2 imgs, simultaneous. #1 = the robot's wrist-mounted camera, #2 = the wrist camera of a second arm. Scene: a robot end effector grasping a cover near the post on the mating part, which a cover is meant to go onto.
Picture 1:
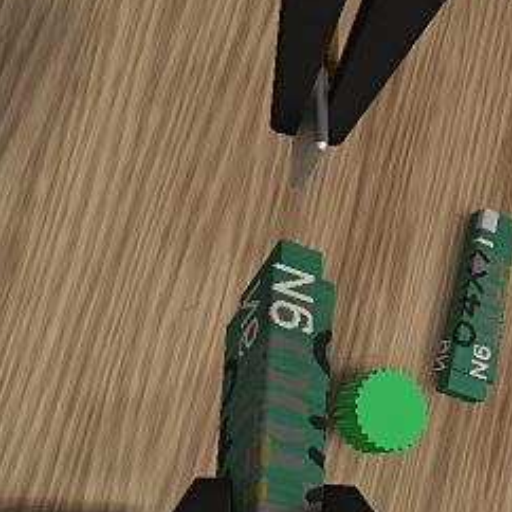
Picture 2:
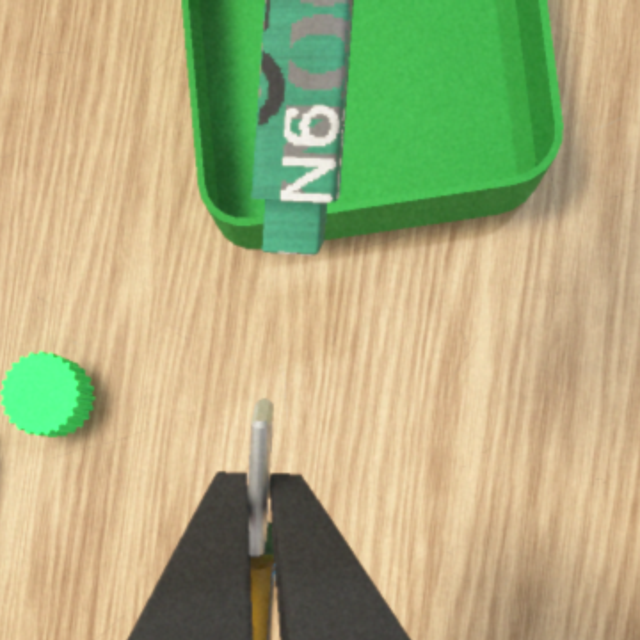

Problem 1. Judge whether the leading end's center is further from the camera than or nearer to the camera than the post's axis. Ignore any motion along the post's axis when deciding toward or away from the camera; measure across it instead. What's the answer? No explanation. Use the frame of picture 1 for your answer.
Further

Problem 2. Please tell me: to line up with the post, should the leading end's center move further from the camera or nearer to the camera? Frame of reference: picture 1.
Nearer

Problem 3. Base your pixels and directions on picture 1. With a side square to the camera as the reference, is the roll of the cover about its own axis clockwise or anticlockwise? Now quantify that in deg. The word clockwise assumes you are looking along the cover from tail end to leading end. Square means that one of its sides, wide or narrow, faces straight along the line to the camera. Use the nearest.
23.4° clockwise

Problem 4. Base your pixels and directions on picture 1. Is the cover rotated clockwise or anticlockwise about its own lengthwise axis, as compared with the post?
Clockwise

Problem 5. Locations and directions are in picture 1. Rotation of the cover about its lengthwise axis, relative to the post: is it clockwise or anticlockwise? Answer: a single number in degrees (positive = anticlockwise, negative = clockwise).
-3.5

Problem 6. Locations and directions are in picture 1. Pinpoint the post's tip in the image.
[308, 169]

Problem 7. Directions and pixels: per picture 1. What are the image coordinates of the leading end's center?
[280, 275]

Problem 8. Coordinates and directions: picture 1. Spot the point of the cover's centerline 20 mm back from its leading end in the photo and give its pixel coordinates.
[275, 359]

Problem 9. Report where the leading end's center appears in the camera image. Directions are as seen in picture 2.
[295, 247]

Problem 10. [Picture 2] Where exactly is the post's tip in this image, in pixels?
[263, 409]

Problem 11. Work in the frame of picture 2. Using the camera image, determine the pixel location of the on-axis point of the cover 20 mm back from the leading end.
[304, 117]

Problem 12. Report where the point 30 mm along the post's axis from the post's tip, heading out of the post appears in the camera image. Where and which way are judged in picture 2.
[272, 235]

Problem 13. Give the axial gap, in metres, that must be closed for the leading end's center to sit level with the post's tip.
0.0279 m

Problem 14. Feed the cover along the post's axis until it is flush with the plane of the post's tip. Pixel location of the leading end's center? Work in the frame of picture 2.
[285, 404]

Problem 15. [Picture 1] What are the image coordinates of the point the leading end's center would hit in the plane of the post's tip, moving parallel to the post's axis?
[285, 176]

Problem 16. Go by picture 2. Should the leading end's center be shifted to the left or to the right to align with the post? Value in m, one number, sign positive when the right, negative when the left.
-0.0039

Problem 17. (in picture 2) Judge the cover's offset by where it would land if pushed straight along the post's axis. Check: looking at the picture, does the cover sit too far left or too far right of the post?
Too far right
